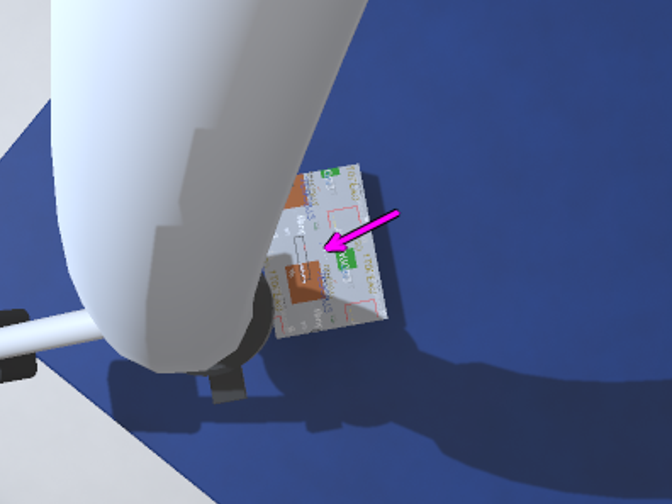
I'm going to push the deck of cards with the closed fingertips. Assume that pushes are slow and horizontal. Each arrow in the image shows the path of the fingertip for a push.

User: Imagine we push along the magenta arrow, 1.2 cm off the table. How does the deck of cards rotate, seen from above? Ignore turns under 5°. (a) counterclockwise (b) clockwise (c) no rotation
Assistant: c
